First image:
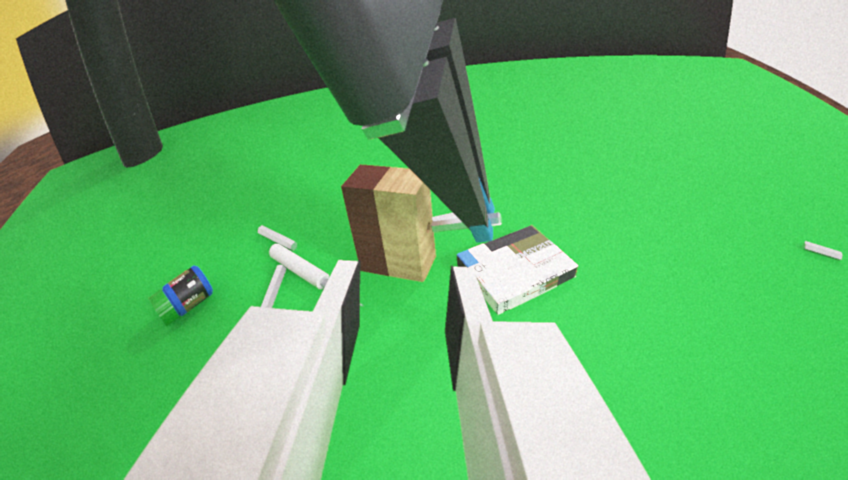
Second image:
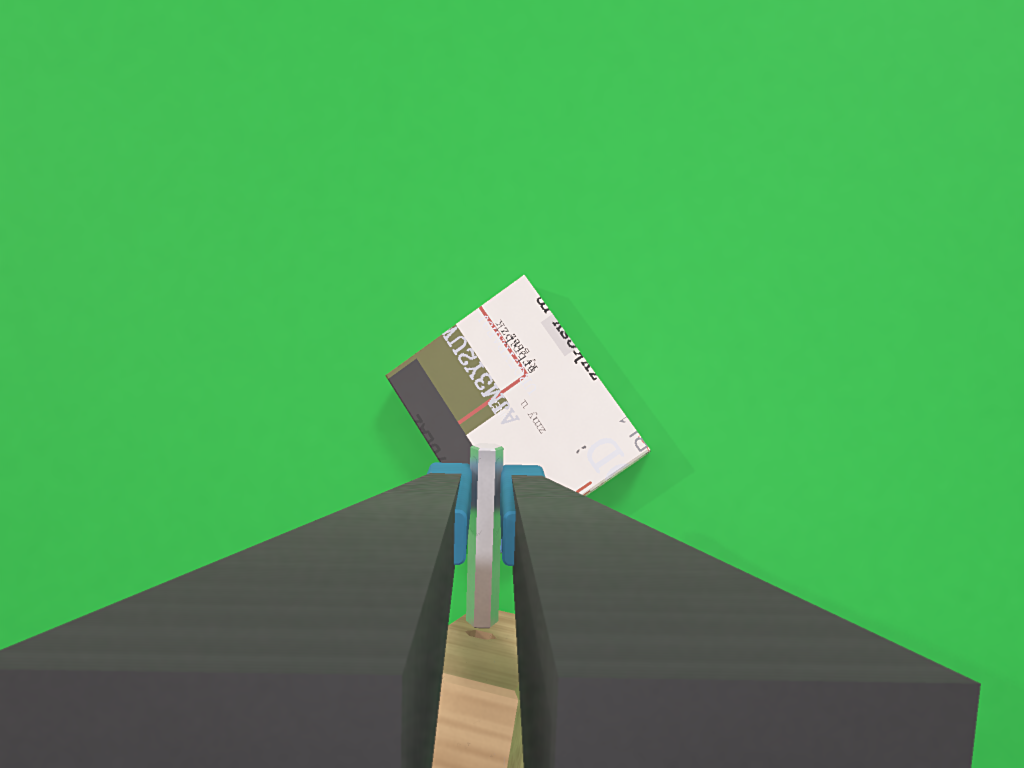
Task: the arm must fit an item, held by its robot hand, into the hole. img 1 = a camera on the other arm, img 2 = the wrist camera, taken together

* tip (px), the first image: [433, 227]
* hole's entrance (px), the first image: [428, 227]
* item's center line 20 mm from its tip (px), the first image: [463, 223]
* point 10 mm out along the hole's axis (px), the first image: [443, 229]
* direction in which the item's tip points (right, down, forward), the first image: [-0.92, 0.11, 0.38]
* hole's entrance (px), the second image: [480, 634]
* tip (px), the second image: [482, 622]
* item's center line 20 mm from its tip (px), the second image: [484, 543]
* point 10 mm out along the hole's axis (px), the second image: [487, 593]
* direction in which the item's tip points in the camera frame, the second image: [-0.03, 0.99, 0.11]
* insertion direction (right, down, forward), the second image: [-0.17, 0.98, -0.12]
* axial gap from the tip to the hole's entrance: 3 mm
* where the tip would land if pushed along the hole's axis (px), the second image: [479, 635]
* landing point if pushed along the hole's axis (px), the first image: [428, 226]
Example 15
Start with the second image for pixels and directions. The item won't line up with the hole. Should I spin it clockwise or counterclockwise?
Spin it 15° clockwise.
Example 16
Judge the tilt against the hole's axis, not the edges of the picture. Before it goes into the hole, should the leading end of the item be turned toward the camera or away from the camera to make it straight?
toward
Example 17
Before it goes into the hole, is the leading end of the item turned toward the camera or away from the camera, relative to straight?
away
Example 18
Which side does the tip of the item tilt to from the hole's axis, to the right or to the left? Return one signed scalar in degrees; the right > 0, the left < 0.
8
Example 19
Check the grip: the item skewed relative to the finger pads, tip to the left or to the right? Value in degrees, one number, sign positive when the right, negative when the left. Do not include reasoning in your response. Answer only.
0
